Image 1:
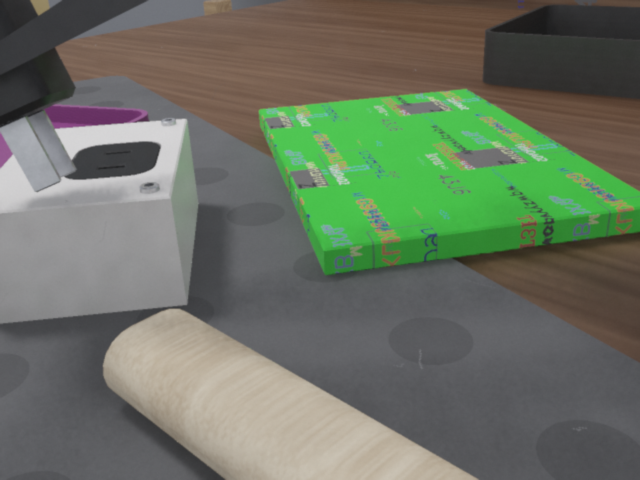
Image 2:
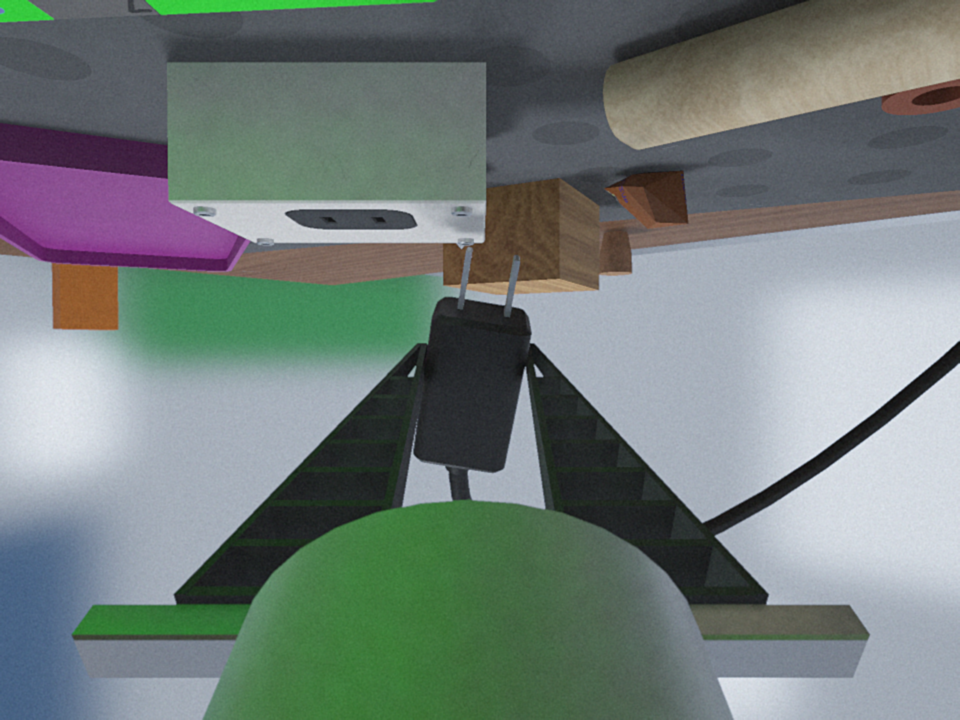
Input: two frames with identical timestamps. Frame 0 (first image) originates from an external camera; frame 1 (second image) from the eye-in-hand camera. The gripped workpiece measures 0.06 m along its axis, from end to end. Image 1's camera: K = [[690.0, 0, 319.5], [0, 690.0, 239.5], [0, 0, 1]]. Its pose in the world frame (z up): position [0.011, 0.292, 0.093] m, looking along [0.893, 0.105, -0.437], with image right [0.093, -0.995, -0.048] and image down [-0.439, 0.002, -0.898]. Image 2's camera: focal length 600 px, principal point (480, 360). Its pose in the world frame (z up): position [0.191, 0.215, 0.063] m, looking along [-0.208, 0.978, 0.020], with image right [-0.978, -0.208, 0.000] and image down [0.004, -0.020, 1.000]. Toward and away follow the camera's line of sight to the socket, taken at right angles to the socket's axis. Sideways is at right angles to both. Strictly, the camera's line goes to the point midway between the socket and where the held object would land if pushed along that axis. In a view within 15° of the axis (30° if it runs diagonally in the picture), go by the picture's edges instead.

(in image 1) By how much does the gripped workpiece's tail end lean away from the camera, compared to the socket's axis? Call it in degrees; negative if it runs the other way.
14
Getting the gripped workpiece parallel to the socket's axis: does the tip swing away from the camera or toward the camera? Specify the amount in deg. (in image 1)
Away, 14 degrees
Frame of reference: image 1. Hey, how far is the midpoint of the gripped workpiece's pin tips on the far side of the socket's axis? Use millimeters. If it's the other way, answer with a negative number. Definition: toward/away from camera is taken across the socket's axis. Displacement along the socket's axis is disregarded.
-33
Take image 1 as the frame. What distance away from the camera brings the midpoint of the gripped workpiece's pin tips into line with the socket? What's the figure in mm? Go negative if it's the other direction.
33
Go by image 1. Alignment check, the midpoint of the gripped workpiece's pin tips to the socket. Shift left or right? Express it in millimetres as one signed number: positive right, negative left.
15
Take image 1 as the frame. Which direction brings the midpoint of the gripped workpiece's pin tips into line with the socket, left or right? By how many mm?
Right, 15 mm
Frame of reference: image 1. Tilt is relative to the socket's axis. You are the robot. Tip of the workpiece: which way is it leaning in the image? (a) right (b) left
a
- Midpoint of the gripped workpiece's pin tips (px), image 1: (57, 181)
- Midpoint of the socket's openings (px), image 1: (114, 159)
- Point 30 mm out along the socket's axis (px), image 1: (94, 51)
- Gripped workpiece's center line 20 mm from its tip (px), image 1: (12, 101)
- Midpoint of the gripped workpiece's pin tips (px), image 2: (493, 253)
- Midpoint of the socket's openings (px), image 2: (354, 220)
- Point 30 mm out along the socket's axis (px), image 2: (354, 339)
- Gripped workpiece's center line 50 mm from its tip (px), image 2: (464, 422)
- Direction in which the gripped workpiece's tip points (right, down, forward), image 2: [0.16, -0.92, -0.35]
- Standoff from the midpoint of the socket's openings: 7 mm
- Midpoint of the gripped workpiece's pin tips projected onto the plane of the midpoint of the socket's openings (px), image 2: (493, 225)
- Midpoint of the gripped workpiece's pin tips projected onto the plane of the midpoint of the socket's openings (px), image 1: (63, 209)
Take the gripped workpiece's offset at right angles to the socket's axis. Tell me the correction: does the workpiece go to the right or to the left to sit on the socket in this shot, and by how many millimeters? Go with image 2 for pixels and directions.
To the left, 36 millimeters
